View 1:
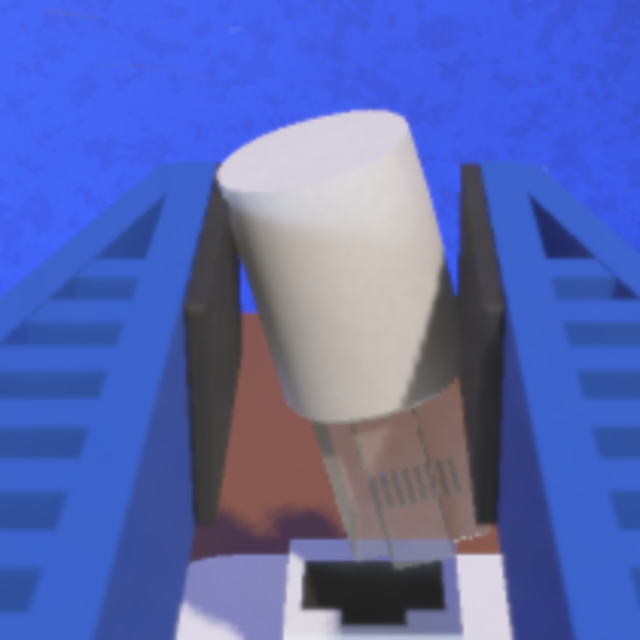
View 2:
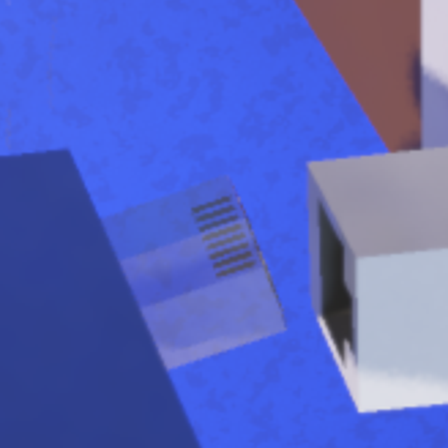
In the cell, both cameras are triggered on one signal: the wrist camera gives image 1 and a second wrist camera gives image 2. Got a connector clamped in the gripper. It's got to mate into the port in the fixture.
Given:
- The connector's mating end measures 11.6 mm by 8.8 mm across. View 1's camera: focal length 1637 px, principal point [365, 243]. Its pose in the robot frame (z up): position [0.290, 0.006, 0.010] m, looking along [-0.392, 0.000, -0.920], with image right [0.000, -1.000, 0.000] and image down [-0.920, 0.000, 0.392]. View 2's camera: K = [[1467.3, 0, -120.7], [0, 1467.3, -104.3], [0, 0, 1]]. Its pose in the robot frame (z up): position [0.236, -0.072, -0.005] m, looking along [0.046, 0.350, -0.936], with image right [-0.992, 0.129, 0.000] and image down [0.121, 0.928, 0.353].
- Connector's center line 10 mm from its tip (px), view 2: [144, 289]
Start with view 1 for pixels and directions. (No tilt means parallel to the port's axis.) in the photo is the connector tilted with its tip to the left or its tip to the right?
right
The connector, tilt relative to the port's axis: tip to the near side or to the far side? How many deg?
Far side, 1°
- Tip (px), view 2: [258, 250]
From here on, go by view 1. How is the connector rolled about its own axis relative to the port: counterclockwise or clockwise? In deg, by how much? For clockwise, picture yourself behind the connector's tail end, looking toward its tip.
0°
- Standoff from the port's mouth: 6 mm
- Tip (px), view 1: [422, 527]
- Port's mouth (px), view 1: [373, 585]
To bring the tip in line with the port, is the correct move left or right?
Left
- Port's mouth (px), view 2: [332, 283]
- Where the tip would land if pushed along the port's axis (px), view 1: [421, 586]
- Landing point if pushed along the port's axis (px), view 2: [331, 242]
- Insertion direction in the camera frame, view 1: [0.00, 0.92, 0.39]
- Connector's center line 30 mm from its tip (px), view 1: [330, 211]
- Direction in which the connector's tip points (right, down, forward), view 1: [0.25, 0.89, 0.39]
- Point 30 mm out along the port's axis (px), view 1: [373, 267]
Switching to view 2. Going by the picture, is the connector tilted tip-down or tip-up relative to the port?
tip-up
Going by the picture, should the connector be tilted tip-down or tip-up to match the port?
tip-down
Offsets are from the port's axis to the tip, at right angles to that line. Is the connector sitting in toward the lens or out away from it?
in
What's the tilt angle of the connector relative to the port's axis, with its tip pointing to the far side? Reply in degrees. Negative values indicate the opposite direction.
-8
